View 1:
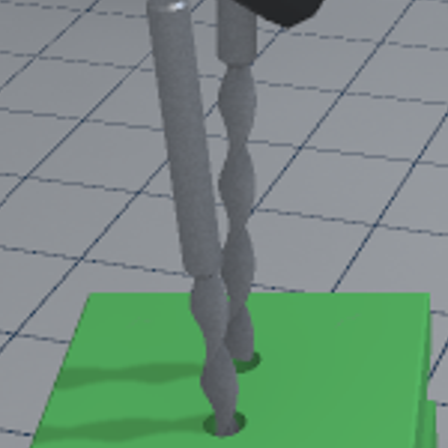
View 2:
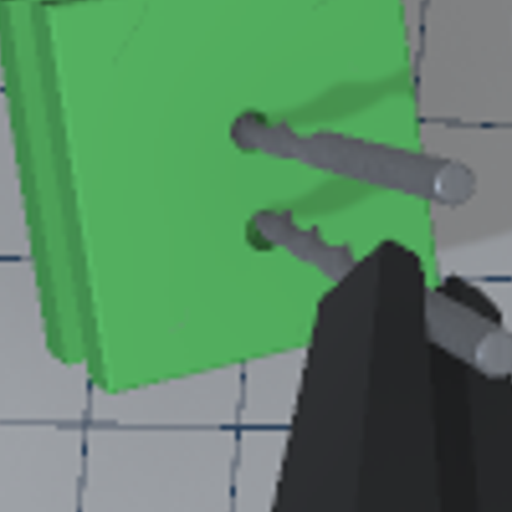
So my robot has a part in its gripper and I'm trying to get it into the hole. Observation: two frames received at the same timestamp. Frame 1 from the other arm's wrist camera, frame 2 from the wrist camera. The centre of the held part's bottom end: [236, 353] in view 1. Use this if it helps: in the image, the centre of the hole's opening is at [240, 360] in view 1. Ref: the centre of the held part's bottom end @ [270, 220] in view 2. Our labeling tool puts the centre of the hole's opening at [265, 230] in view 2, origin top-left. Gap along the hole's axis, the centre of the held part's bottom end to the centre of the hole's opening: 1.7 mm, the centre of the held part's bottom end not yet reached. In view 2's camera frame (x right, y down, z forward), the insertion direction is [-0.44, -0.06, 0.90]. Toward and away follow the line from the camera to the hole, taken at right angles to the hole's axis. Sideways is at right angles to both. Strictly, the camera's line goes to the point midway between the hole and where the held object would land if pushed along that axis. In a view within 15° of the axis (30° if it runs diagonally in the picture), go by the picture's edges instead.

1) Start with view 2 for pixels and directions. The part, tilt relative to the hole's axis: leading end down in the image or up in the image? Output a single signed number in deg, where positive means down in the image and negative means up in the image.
-3.6

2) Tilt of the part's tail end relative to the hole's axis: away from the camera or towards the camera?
Towards

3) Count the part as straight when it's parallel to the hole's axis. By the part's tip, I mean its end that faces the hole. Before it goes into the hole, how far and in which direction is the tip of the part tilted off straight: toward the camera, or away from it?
4.8° away from the camera

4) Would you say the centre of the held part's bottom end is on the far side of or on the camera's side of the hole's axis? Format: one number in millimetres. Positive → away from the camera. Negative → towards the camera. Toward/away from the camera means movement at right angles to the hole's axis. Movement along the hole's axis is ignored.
-1

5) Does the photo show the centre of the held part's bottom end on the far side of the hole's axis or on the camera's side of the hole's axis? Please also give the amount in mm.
1 mm to the camera's side

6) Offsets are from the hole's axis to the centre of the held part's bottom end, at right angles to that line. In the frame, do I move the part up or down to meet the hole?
down
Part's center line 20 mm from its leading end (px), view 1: [236, 162]
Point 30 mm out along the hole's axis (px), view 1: [202, 67]
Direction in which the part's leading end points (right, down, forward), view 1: [-0.07, 0.83, 0.56]
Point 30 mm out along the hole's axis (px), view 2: [410, 284]
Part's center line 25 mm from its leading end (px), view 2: [360, 273]
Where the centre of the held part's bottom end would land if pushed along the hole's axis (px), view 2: [263, 217]
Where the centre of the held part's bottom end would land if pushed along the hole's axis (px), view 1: [238, 368]

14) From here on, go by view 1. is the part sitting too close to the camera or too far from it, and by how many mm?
too close to the camera, 1 mm
